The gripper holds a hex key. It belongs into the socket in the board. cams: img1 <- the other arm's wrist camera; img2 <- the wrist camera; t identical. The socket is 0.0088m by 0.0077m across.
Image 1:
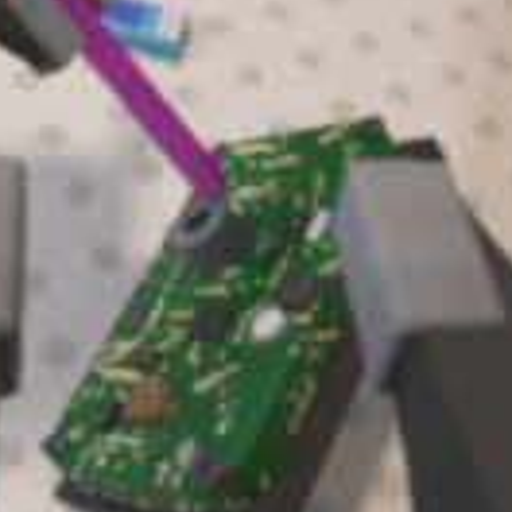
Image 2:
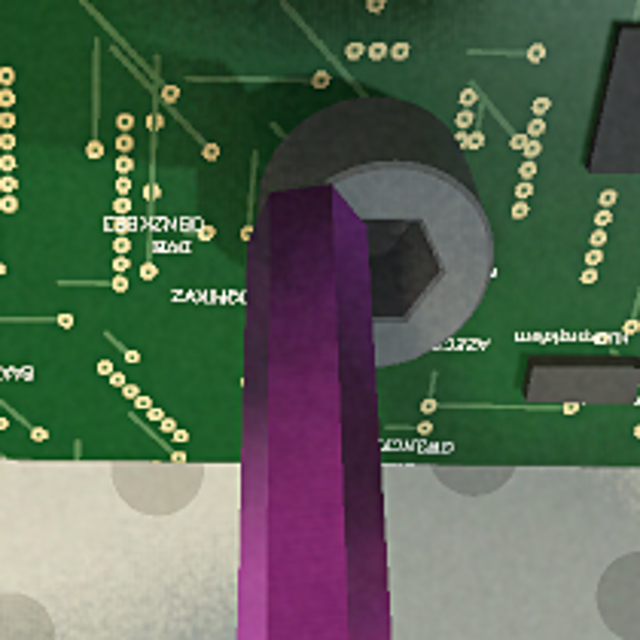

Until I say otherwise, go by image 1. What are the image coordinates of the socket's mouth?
x=197, y=219
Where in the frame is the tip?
x=215, y=189
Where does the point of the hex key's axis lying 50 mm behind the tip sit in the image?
x=76, y=20
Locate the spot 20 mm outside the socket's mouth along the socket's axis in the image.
x=144, y=159
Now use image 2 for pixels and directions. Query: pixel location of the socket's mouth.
x=380, y=271
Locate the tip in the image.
x=306, y=231
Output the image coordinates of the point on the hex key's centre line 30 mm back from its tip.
x=311, y=509
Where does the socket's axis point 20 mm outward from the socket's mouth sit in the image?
x=419, y=425
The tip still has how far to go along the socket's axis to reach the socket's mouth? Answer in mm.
3 mm
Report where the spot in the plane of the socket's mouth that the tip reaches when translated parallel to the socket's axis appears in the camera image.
x=303, y=213
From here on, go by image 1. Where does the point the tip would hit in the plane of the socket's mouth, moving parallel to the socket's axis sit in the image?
x=222, y=197
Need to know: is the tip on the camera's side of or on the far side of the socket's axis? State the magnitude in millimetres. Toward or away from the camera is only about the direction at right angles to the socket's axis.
0 mm
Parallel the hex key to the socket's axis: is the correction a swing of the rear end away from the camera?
No
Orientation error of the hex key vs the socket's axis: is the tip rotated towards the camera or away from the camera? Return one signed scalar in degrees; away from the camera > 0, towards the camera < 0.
-6
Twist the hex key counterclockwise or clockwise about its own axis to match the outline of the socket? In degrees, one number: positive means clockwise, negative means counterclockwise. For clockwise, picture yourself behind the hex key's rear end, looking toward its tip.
12
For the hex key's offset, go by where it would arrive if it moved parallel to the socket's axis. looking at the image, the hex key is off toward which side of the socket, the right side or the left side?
the right side
